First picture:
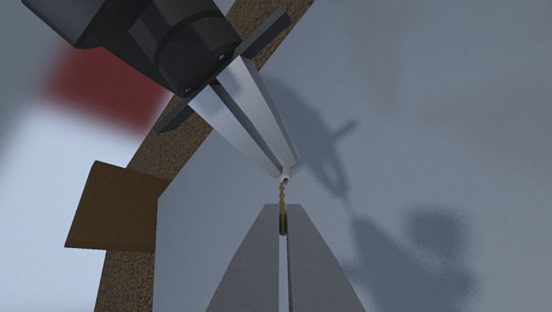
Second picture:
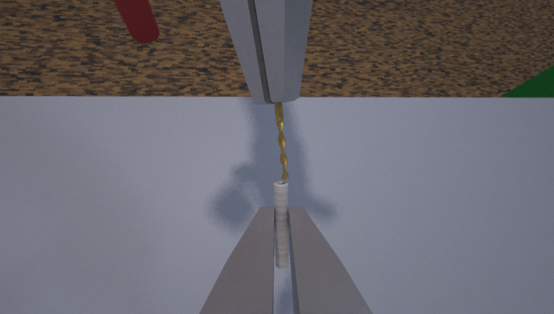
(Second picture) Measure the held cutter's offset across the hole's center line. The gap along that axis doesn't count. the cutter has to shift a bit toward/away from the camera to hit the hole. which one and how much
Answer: away, 1.6 mm
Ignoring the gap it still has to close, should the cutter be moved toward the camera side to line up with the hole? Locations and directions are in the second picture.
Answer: No
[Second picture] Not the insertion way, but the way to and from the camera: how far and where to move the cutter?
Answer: 1.6 mm farther from the camera
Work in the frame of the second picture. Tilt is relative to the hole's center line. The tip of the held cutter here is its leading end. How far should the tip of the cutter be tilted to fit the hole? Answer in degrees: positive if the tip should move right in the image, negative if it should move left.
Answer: -5°
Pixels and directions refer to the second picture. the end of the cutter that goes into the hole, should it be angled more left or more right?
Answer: left
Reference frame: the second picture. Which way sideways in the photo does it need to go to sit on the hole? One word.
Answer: left
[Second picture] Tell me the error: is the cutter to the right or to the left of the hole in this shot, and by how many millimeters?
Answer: To the right, 2.3 millimeters
